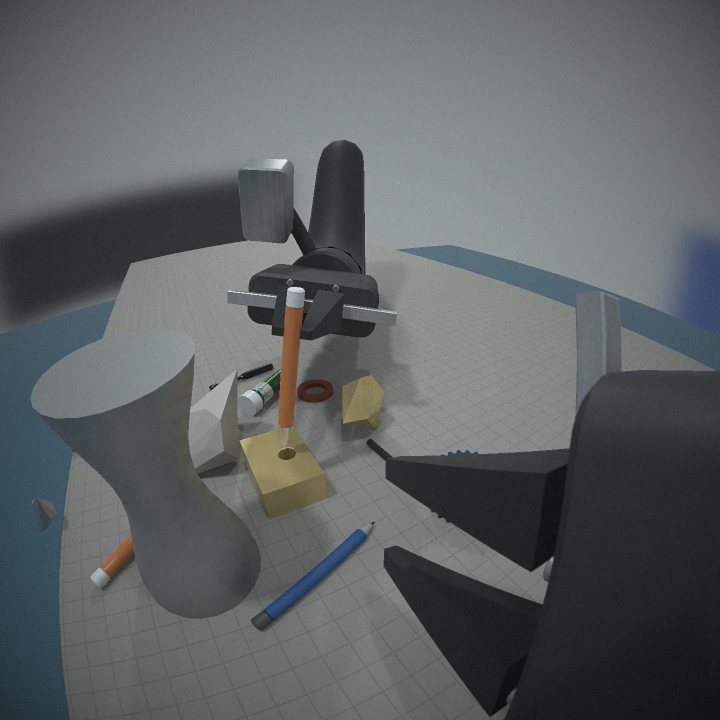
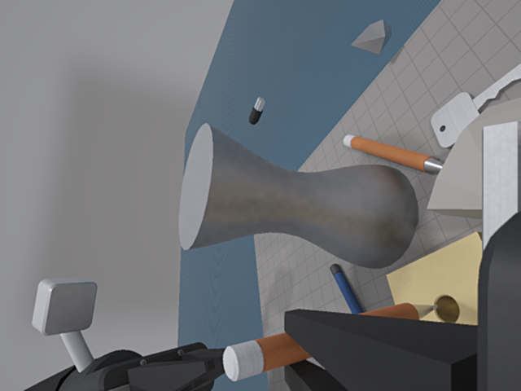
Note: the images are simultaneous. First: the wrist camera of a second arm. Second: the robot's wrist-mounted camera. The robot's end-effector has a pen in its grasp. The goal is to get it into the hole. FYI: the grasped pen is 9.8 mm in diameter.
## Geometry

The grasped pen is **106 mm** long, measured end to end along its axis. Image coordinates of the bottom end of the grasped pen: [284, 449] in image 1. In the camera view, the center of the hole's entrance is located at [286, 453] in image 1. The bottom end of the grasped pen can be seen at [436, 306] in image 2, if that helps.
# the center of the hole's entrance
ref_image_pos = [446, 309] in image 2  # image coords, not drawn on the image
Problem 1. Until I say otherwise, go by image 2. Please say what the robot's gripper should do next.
Tilt the pen's back end 10 degrees up in the image and 4 degrees away from the camera, pivoting on its leading end. Move the pen 1.1 mm down in the image and 1.2 mm toward the camera. Then slide it straight in.
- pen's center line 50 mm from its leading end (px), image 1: [288, 381]
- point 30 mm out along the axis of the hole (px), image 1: [280, 417]
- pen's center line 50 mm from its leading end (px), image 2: [359, 327]
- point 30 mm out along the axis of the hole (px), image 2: [398, 307]
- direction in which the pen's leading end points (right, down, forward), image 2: [0.87, 0.00, 0.50]
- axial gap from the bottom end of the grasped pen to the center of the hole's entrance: 4.7 mm
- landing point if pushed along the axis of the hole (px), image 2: [443, 306]
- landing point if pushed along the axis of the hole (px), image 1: [285, 454]
